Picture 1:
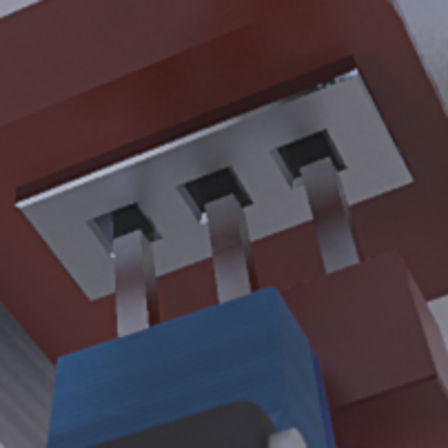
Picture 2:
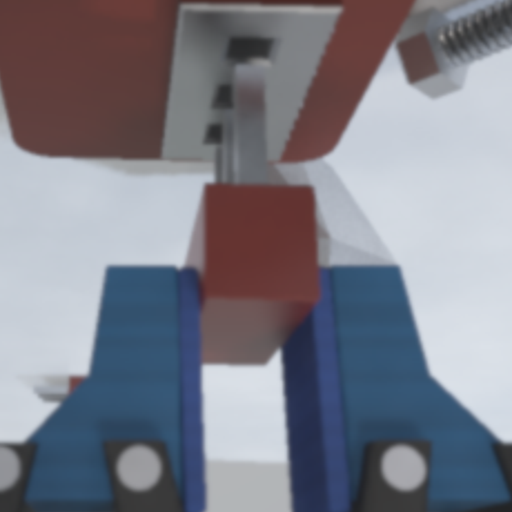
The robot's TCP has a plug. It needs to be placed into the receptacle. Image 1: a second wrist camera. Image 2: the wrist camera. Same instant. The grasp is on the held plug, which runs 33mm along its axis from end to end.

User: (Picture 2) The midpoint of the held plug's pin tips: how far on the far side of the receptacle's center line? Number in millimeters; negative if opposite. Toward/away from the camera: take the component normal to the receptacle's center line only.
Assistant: 1

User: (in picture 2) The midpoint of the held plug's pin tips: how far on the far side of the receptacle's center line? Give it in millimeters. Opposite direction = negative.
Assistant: 1

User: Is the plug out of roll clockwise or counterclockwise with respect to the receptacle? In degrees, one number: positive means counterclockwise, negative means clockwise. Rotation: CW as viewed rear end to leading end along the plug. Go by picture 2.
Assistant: 0

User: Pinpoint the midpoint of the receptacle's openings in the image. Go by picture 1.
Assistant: [215, 195]

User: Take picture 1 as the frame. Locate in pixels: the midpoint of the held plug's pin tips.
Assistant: [224, 208]

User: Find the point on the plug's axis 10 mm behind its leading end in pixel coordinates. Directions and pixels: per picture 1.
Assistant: [236, 278]

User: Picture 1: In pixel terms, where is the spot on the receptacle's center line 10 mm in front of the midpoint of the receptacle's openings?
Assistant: [225, 263]

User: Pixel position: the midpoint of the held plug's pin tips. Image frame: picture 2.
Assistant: [236, 114]

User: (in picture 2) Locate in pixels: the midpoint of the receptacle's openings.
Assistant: [237, 97]

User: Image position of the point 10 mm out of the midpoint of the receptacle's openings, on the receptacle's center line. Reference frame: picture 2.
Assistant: [239, 160]

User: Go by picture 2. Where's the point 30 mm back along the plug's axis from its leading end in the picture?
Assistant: [239, 318]

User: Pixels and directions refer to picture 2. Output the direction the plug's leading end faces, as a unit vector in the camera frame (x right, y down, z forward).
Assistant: [0.03, -0.94, 0.33]

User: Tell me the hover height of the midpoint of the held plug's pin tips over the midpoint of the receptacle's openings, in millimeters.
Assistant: 2 mm

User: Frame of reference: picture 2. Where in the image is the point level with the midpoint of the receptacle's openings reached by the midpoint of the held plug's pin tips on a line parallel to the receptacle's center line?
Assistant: [236, 100]

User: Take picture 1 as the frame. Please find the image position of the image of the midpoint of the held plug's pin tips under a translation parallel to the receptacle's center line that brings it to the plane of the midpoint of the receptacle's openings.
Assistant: [222, 193]

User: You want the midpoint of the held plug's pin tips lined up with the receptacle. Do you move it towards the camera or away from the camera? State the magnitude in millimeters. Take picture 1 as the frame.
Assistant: 0 mm
